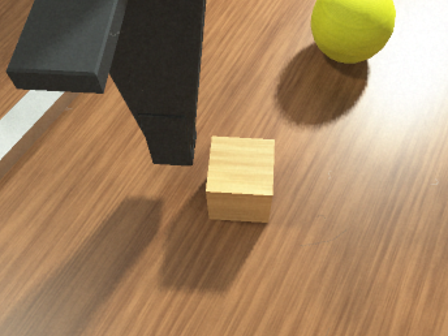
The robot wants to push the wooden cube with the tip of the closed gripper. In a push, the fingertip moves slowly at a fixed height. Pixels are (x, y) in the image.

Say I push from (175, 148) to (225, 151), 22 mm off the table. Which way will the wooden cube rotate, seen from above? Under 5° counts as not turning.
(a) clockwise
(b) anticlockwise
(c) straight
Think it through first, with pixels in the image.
In the image, it goes mostly right.
The center of mass is at (240, 180). Projected to the push's height, it's at (241, 173).
The push's line passes above the center of mass.
Pushing right, above the center of mass, turns it clockwise.
Answer: a
